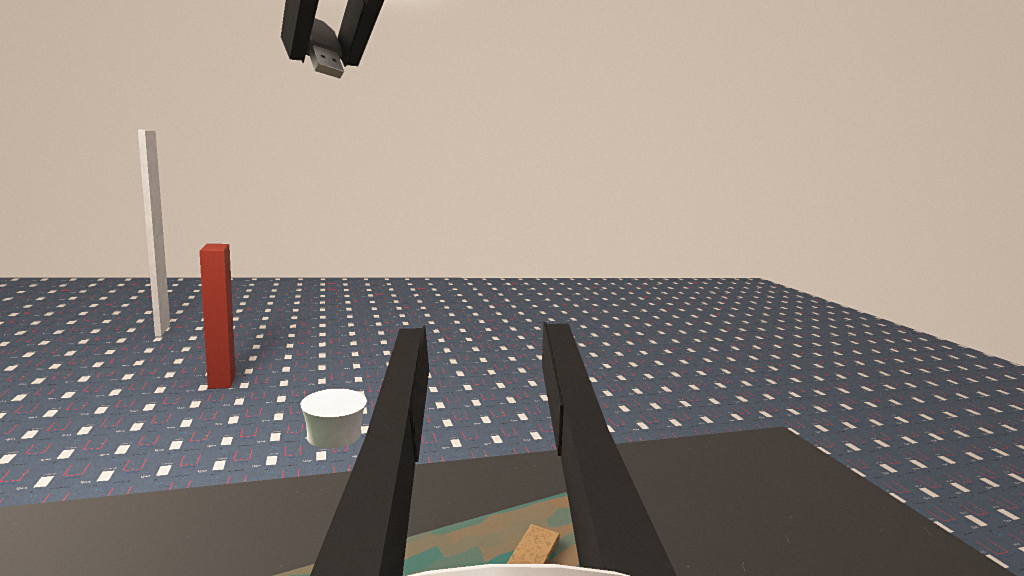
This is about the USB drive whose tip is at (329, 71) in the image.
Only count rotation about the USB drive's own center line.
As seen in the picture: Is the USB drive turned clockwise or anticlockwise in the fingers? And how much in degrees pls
clockwise, 11 degrees

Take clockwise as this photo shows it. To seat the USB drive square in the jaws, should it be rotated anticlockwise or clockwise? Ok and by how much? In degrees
anticlockwise, 11 degrees
